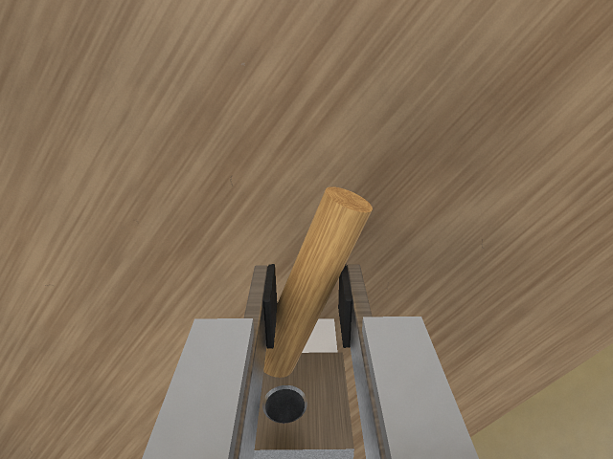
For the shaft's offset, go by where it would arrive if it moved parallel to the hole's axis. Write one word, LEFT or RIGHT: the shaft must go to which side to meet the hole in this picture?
RIGHT

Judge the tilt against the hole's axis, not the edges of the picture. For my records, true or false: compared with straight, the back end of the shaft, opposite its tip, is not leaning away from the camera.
True

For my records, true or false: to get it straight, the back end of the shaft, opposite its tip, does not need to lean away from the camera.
False

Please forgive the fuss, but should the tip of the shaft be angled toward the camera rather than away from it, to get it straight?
Yes

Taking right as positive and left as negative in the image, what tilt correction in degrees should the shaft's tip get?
21°

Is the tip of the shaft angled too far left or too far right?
Too far left

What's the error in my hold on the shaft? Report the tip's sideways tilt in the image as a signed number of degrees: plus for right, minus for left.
-21°
